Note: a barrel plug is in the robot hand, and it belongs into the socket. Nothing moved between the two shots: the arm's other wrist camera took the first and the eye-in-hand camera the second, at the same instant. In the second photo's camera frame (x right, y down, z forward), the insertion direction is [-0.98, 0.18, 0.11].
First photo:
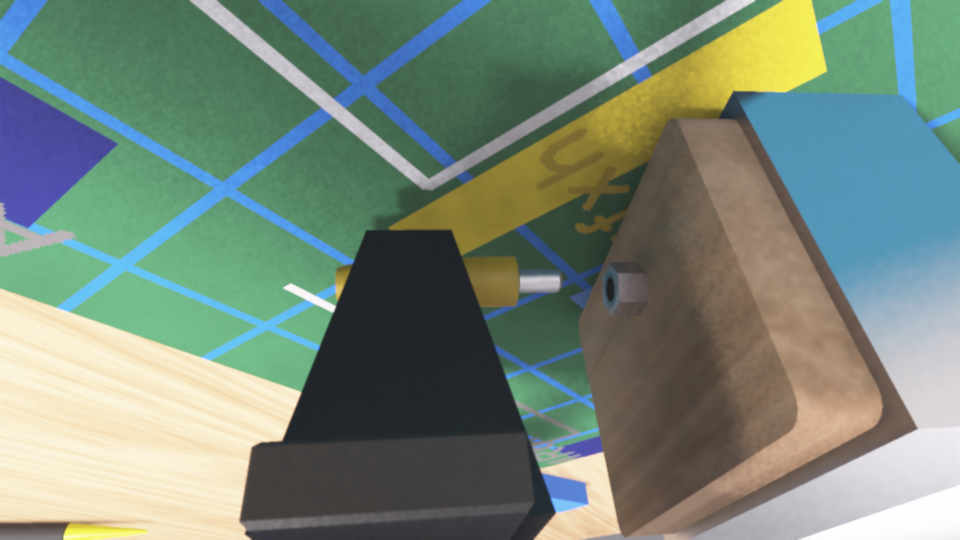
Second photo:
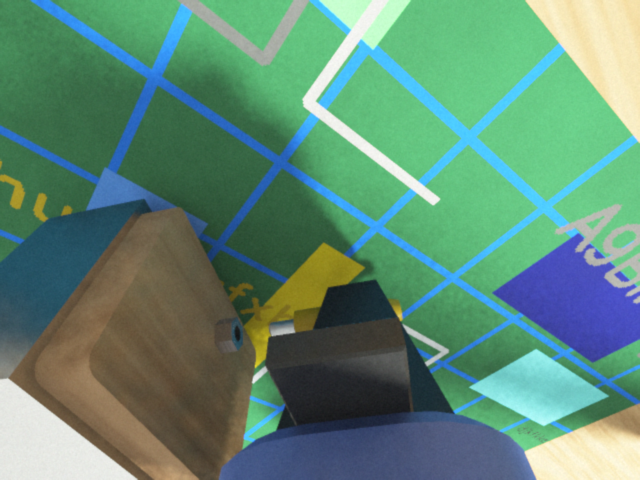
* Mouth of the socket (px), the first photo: [610, 289]
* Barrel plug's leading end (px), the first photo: [560, 280]
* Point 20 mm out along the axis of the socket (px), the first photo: [528, 290]
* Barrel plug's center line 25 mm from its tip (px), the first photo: [454, 282]
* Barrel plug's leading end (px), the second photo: [270, 329]
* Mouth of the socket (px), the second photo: [237, 333]
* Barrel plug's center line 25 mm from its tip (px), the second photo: [332, 320]
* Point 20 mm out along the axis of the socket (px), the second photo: [286, 325]
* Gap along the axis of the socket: 12.6 mm
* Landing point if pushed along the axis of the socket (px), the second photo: [239, 334]
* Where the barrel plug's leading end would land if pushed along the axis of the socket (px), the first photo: [611, 279]
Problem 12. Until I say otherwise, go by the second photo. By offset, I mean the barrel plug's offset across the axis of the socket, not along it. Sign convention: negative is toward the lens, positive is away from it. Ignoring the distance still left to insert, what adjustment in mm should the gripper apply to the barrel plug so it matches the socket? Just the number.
-2.5
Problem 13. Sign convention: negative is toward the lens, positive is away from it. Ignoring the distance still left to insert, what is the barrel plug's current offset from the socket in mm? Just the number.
2.5
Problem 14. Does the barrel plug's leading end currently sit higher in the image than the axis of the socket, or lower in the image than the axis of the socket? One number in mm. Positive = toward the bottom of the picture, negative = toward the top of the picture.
0.5
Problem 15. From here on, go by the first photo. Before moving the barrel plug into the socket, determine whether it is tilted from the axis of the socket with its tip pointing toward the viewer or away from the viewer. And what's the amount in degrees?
0.0°
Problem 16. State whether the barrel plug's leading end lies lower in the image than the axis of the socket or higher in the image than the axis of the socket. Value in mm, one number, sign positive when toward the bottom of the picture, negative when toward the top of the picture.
-2.3
